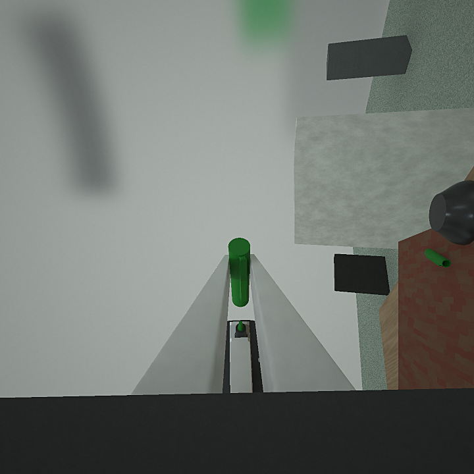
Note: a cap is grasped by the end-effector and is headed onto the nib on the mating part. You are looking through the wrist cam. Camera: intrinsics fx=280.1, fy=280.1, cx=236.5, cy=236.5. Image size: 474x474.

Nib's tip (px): (240, 322)
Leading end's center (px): (240, 299)
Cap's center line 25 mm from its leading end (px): (240, 278)
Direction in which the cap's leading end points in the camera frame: [0.02, 0.64, 0.77]
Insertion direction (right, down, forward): [0.02, 0.64, 0.76]
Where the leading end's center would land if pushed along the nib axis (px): (240, 304)
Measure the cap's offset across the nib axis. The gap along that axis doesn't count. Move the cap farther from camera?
No
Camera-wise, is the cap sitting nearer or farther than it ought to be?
farther
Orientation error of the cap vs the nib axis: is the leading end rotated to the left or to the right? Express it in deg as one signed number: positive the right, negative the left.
0
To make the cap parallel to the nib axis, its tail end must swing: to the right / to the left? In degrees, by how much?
0°
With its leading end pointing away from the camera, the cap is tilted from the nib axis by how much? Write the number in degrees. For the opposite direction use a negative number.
0
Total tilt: 0°
